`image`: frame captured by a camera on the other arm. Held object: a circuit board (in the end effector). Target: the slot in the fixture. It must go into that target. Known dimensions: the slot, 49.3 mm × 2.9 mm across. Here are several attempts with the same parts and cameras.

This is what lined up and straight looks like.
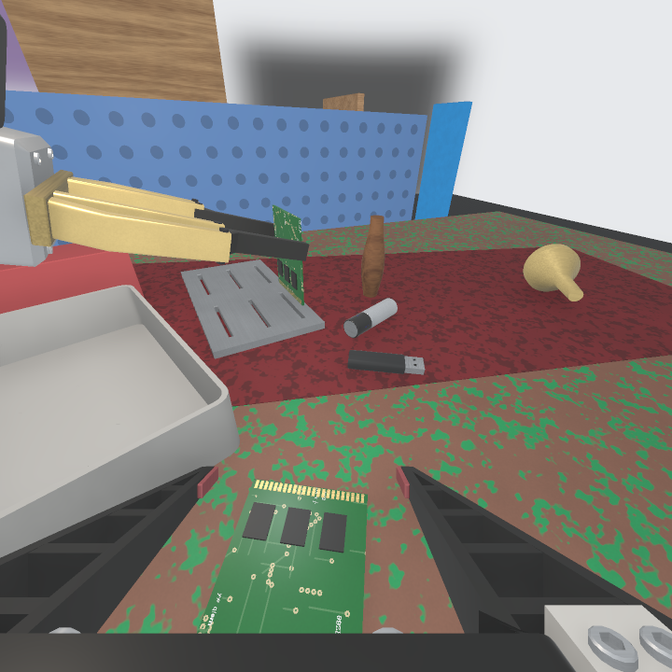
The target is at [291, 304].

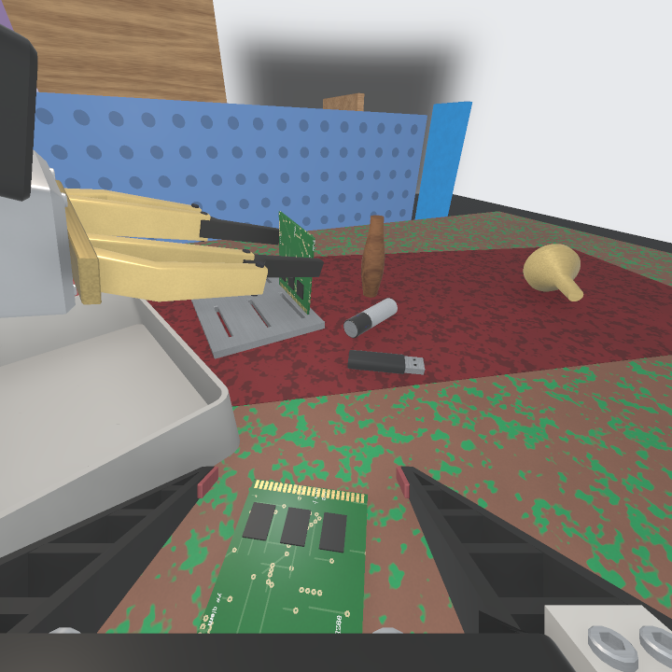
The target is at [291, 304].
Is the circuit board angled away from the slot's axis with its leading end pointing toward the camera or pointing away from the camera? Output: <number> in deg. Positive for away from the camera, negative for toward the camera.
8
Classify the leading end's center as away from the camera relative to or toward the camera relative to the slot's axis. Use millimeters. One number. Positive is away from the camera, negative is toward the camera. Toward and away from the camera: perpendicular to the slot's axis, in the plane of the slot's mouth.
2
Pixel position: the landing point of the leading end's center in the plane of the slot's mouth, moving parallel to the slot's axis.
[293, 303]

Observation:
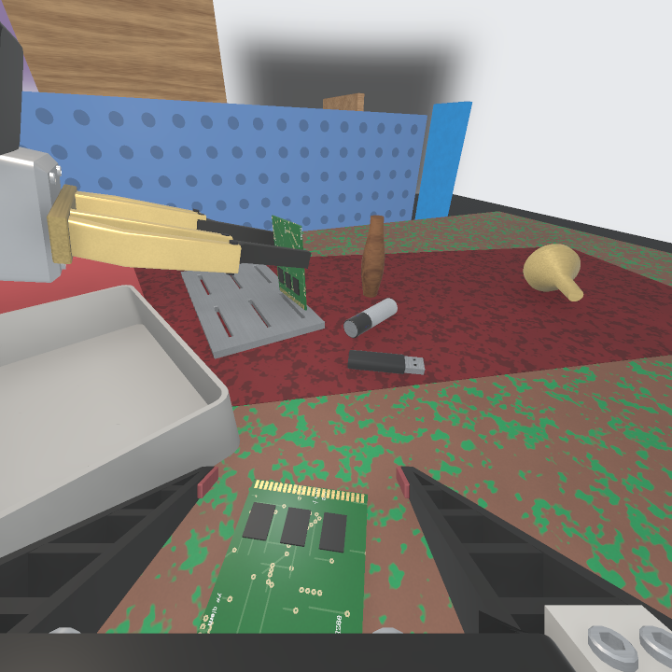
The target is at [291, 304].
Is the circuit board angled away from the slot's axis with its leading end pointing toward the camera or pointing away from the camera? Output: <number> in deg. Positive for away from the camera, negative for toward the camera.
-3
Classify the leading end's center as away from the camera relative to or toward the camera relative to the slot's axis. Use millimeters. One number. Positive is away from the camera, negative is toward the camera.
3
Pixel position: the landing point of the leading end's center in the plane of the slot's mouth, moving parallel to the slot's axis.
[292, 302]

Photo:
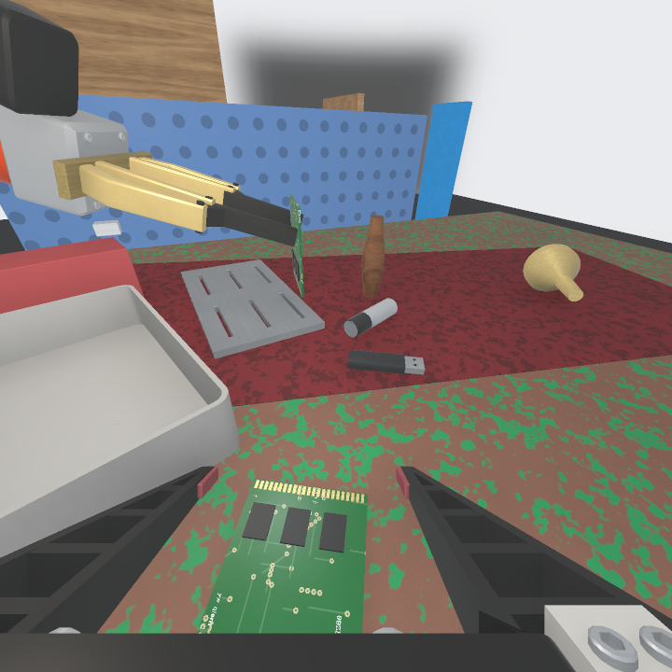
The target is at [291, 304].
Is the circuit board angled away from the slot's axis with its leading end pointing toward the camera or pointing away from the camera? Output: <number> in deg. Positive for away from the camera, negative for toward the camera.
0
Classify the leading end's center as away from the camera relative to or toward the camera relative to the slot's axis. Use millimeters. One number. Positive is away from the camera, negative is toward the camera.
1
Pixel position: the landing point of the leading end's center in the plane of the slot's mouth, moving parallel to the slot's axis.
[299, 303]

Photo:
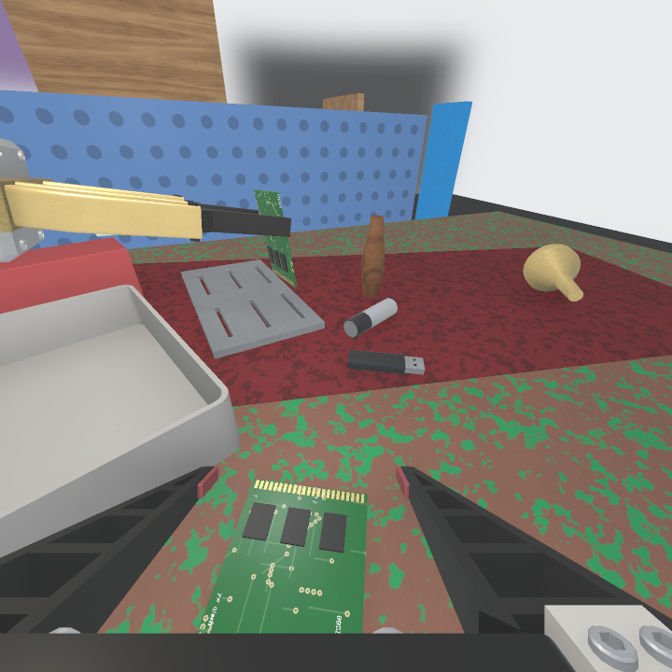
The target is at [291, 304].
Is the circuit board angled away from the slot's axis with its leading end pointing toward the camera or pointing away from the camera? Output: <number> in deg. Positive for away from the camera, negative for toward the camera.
-4
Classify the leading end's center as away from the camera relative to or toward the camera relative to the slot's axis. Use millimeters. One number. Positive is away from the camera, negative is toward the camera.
-2
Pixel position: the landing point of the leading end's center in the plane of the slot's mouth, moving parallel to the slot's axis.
[286, 305]

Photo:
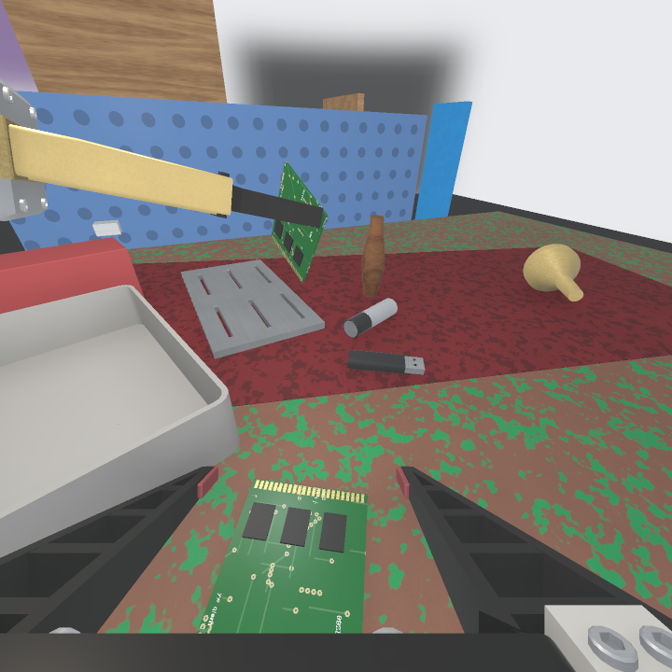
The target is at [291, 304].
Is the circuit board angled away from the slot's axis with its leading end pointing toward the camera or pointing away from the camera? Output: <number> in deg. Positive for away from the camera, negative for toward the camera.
28
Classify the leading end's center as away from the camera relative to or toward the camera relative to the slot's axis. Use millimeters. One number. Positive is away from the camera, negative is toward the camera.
3
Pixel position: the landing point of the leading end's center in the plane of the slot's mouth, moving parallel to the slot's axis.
[289, 302]

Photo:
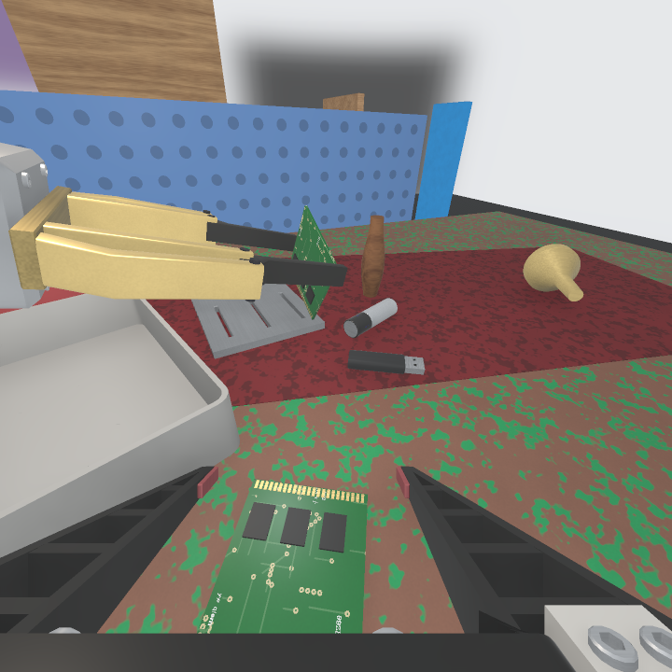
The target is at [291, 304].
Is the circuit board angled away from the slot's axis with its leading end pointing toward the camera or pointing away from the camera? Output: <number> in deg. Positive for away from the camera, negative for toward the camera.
31
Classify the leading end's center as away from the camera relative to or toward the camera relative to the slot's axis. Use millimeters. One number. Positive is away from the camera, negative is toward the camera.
-13
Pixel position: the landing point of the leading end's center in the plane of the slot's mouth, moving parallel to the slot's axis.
[301, 311]

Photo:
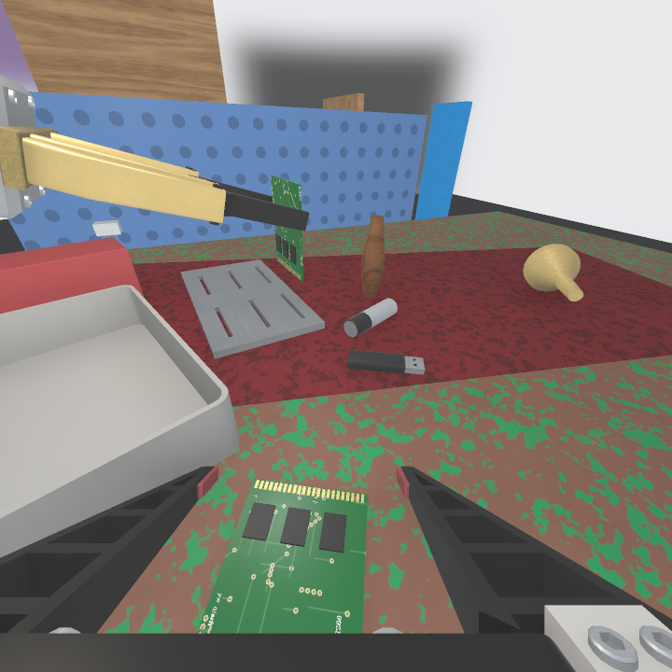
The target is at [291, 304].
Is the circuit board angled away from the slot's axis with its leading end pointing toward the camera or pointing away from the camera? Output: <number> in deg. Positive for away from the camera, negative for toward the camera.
0
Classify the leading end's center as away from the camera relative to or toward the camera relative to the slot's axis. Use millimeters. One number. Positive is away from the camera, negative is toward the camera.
0
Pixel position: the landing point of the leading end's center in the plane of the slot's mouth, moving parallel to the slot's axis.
[291, 304]
